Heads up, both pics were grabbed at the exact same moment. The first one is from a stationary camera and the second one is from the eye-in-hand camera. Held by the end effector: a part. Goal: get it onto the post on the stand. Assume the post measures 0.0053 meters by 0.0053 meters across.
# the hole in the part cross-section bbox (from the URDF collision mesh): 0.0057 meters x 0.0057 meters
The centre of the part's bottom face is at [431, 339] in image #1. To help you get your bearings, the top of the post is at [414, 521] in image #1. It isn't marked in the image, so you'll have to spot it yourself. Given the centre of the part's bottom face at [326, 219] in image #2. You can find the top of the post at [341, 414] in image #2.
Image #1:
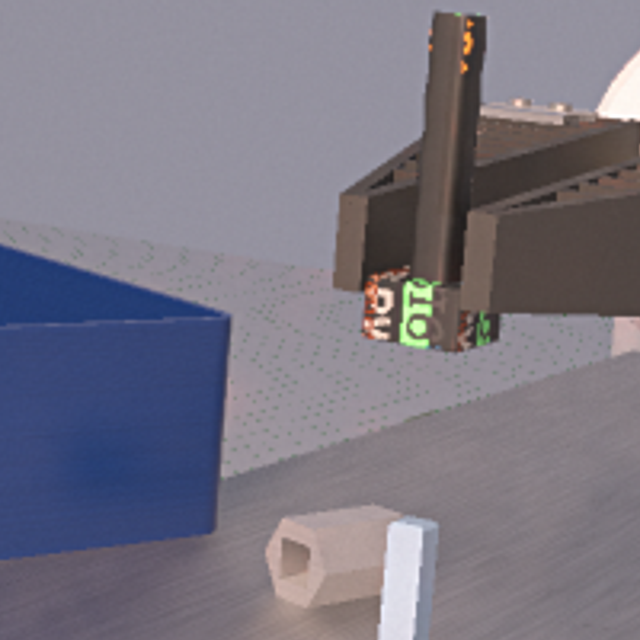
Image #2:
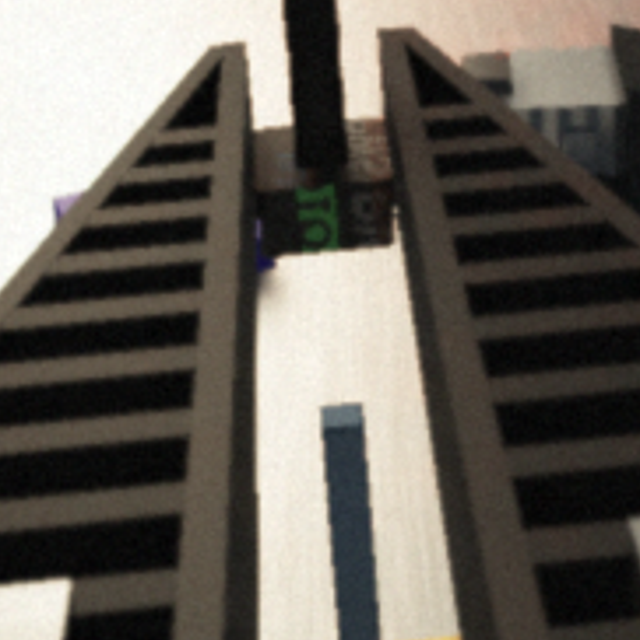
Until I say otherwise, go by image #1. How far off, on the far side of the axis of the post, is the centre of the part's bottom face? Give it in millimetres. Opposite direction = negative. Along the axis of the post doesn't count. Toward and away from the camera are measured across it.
0.0

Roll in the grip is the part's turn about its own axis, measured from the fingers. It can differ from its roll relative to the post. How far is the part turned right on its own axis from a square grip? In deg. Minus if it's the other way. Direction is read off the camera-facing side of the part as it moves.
0

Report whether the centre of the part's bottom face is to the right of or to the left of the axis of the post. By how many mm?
0.0 mm
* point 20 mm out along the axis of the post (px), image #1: [427, 379]
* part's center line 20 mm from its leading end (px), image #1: [444, 193]
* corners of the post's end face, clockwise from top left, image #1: [394, 521], [407, 515], [434, 521], [421, 527]
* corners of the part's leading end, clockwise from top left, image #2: [260, 192], [386, 181], [397, 248], [260, 261]
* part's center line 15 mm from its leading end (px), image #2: [317, 97]
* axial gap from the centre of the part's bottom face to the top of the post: 25.6 mm
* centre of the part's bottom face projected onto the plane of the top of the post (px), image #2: [341, 414]
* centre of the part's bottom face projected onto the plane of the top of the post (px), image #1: [414, 521]
